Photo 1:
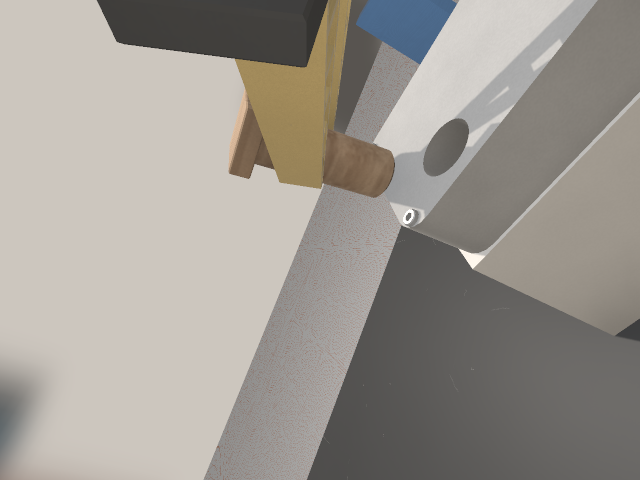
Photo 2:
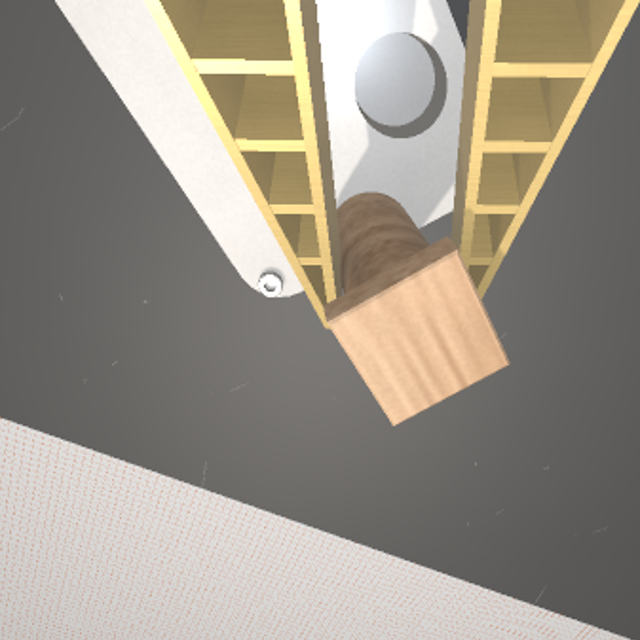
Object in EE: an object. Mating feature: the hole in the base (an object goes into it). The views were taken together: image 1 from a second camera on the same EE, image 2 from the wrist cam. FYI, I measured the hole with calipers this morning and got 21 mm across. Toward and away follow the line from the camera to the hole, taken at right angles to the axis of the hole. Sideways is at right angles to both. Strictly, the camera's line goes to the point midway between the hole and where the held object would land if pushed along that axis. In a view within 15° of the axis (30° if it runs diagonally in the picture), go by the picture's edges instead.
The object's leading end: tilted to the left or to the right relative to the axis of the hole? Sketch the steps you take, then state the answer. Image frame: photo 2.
Leading end at (369, 234)
50 mm back along its center line: (410, 317)
If it were straight, that would be at (382, 307)
The difference has a component of 28.1 px to the right
At about 5.43 px/mm, that's 28.1 / 5.43 = 5.2 mm
Its tail end leans asin(5.2 / 50) = 6° that way, so its leading end points to the left
Answer: left
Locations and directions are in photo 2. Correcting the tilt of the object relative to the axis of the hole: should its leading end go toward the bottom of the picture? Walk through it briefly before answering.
Leading end at (369, 234)
50 mm back along its center line: (410, 317)
If it were straight, that would be at (382, 307)
The difference has a component of 11.5 px toward the bottom of the picture
At about 5.18 px/mm, that's 11.5 / 5.18 = 2.2 mm
Its tail end leans asin(2.2 / 50) = 3° that way, so its leading end points toward the top of the picture
Answer: yes
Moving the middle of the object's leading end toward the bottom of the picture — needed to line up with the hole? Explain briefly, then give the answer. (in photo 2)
Leading end at (369, 234), hole at (401, 87)
Gap along the axis ≈ 3.2 mm
Pushed straight in, it lands at (369, 231)
Its miss has a component of 142.6 px toward the bottom of the picture
Scale that way ≈ 4.54 px/mm
Offset = 142.6 / 4.54 = 31.4 mm
Answer: no
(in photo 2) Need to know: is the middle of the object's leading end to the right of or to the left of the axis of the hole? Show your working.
Leading end at (369, 234), hole at (401, 87)
Gap along the axis ≈ 3.2 mm
Pushed straight in, it lands at (369, 231)
Its miss has a component of 35.5 px to the left
Scale that way ≈ 4.22 px/mm
Offset = 35.5 / 4.22 = 8.4 mm
Answer: left
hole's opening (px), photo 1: (444, 147)
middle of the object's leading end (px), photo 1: (382, 174)
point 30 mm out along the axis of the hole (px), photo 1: (372, 109)
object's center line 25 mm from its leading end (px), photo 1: (329, 157)
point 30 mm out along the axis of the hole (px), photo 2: (414, 100)
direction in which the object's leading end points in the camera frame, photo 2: [-0.21, -0.57, 0.79]
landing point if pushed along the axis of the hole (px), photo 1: (388, 177)
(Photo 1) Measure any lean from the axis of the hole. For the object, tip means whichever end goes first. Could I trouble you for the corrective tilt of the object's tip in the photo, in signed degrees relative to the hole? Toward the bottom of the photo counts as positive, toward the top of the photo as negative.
+6°
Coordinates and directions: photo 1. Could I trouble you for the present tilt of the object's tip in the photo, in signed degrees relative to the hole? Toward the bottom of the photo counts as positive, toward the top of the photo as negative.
-6°
